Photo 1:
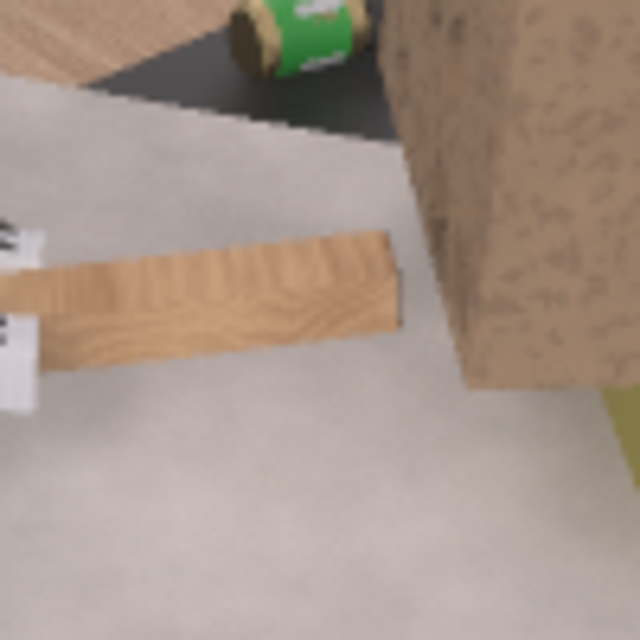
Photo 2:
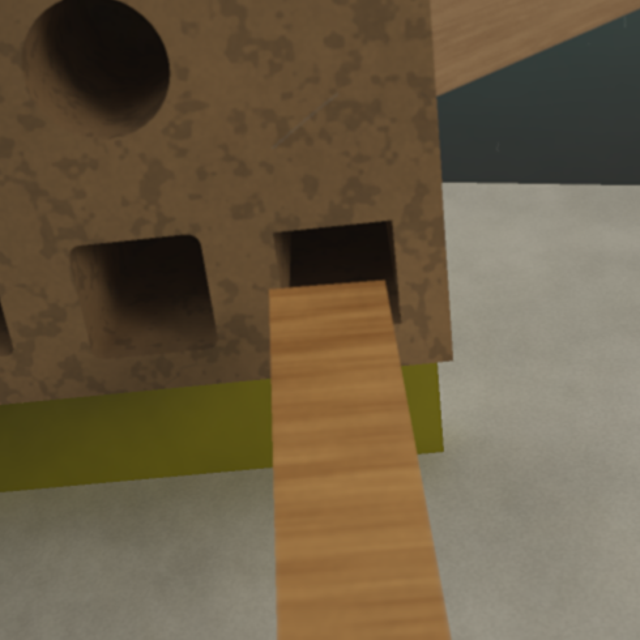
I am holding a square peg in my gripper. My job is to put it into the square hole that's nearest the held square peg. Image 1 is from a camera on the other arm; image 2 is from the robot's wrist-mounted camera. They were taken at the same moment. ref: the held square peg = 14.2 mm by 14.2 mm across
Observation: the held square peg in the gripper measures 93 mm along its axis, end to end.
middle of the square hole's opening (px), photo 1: [461, 283]
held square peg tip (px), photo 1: [395, 279]
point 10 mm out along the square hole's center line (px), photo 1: [410, 284]
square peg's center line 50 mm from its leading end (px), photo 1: [137, 310]
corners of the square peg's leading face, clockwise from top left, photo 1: [388, 234], [399, 274], [401, 324], [390, 283]
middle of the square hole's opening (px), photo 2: [338, 279]
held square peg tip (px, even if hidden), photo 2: [329, 326]
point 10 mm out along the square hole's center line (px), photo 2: [340, 315]
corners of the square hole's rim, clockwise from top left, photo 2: [272, 232], [392, 219], [401, 323], [287, 334]
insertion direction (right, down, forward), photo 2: [0.01, -0.44, 0.90]
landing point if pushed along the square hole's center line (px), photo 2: [328, 279]
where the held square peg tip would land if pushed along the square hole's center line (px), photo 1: [460, 278]
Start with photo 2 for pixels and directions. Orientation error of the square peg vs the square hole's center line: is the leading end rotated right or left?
left
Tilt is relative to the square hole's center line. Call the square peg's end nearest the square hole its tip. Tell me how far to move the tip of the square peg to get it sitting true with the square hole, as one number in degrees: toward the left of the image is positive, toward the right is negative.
-2°
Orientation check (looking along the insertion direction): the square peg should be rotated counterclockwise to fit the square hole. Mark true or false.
True
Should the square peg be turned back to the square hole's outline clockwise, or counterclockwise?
counterclockwise
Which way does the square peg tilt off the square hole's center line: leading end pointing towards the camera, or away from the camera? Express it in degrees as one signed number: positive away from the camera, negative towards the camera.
-7
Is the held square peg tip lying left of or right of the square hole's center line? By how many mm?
left, 1 mm
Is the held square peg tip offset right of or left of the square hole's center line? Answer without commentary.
left
